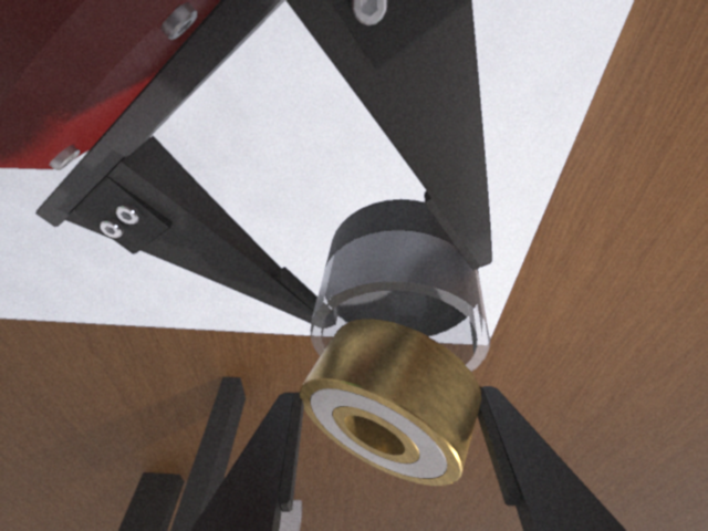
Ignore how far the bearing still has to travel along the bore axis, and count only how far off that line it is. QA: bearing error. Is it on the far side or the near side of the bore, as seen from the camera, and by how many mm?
Far side, 3.3 mm

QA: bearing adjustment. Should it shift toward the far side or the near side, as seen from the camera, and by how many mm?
Near side, 3.3 mm

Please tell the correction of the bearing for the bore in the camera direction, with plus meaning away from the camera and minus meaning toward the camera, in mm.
-3.3 mm

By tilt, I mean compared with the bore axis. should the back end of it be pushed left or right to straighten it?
right

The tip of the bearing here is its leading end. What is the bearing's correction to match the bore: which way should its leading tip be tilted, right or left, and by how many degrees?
Left, 20 degrees

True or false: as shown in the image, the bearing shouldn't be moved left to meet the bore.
False

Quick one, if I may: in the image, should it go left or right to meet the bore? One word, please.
left
